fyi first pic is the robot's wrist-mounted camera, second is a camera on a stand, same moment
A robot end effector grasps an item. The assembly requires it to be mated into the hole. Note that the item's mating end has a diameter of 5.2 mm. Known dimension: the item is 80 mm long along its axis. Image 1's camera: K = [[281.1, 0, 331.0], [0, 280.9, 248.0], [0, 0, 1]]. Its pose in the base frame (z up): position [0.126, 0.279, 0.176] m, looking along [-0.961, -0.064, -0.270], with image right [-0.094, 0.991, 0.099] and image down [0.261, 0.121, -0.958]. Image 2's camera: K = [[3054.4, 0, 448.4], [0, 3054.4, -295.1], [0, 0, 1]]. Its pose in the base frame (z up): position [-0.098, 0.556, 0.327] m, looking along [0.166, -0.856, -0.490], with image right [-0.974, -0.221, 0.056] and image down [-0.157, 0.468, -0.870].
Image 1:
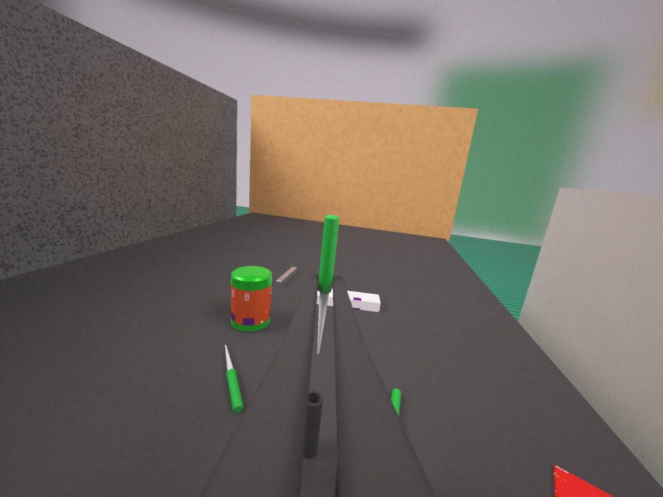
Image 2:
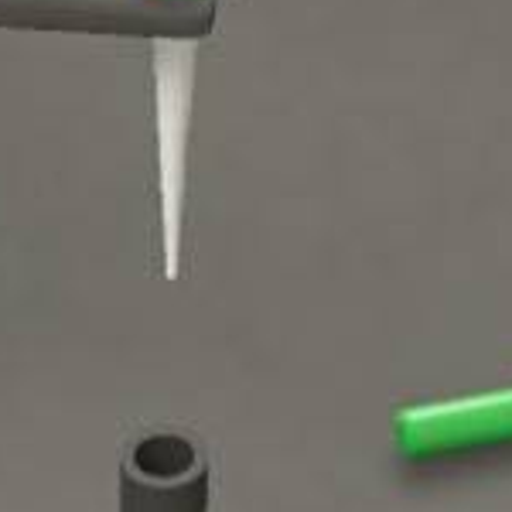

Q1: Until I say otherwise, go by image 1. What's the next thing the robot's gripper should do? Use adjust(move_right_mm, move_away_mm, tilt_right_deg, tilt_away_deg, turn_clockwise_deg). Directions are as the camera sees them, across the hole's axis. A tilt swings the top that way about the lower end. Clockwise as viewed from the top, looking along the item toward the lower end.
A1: adjust(0.0, -0.7, 0, 0, 0)
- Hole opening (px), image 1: (313, 397)
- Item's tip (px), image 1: (318, 353)
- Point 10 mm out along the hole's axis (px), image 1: (314, 384)
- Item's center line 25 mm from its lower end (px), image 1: (322, 314)
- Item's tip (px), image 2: (171, 275)
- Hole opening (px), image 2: (164, 455)
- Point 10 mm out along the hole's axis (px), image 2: (165, 397)
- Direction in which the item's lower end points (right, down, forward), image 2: [-0.06, 0.87, 0.49]
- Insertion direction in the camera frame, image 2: [-0.06, 0.87, 0.49]
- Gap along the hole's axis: 30.4 mm
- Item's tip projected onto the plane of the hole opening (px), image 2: (169, 456)
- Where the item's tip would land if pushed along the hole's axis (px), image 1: (313, 397)
